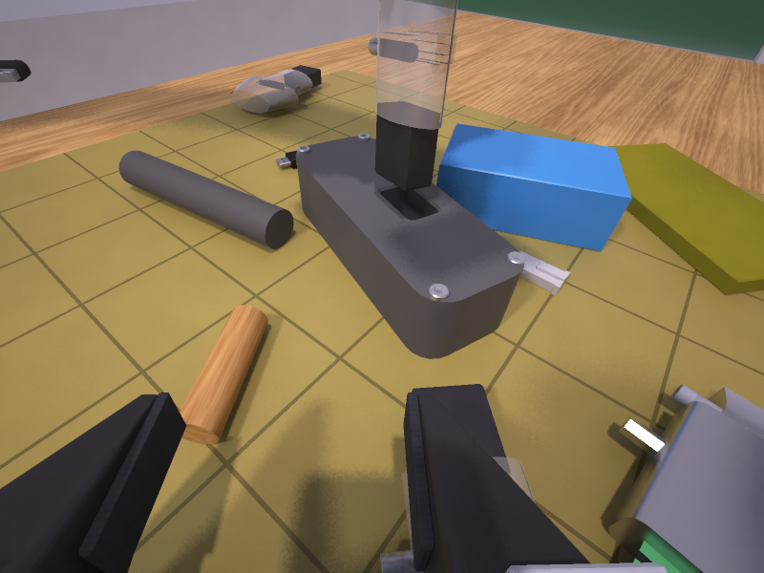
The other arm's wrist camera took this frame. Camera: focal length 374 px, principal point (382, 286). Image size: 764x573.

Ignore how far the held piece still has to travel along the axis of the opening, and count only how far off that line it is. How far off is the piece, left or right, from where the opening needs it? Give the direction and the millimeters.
3.3 mm left

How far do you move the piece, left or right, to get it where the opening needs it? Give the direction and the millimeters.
3.3 mm right

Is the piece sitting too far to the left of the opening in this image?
Yes

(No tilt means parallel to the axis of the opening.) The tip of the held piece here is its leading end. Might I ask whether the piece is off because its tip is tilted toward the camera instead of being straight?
Yes

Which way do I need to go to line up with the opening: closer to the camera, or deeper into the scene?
Deeper into the scene.
